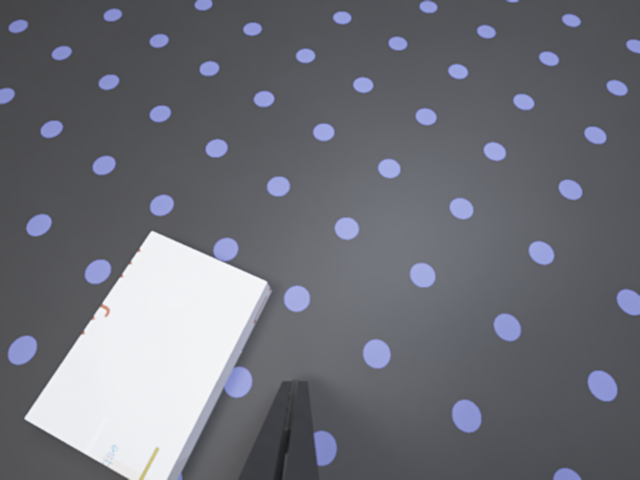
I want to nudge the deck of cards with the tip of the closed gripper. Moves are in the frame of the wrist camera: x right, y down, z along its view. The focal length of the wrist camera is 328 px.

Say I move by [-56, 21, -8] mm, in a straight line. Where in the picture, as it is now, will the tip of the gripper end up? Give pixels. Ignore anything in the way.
[158, 448]

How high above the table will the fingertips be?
11 mm

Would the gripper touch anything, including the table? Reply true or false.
true
